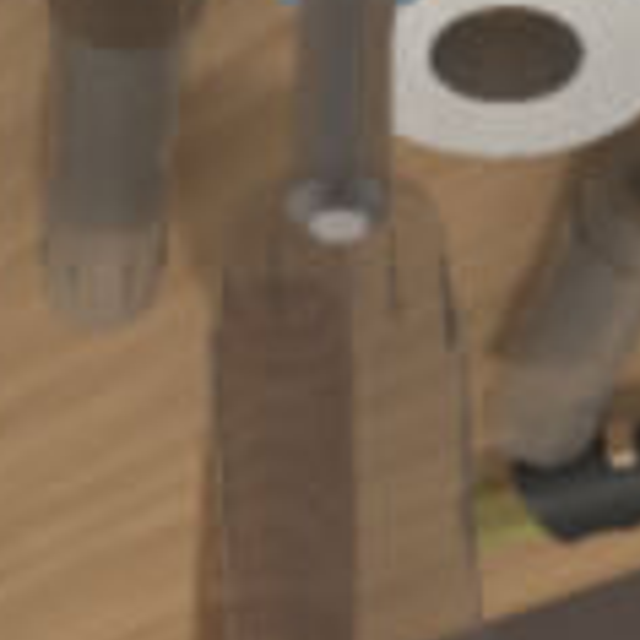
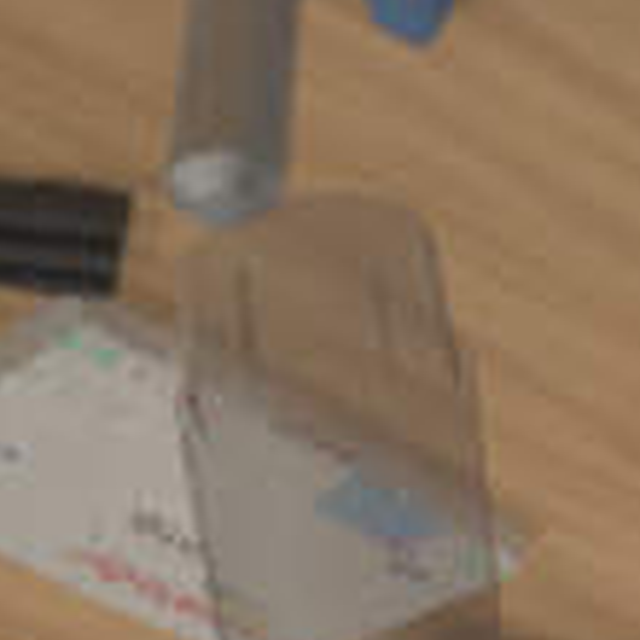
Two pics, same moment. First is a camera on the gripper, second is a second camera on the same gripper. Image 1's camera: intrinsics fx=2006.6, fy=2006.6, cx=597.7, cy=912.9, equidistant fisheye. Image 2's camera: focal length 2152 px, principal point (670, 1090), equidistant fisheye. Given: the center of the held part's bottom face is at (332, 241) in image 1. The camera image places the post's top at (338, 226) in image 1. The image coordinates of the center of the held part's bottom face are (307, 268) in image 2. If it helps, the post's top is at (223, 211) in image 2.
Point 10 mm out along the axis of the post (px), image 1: (335, 327)
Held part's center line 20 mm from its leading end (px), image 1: (343, 441)
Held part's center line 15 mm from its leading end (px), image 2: (334, 454)
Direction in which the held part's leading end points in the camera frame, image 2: [-0.19, -0.96, 0.21]
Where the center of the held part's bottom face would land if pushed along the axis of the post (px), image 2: (311, 202)
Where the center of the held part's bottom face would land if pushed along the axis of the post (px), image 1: (334, 181)
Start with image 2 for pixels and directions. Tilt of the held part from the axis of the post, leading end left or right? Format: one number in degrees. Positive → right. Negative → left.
-9.3
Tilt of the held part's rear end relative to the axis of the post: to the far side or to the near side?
Far side
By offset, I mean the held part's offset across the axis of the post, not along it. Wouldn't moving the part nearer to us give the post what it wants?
No
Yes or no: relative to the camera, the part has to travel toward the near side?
No
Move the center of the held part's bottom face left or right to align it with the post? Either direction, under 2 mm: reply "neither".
Left
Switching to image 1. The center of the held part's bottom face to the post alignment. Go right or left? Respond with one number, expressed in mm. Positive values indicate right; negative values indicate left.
+0.4
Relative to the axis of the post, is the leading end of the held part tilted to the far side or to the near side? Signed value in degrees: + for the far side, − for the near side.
+8.8
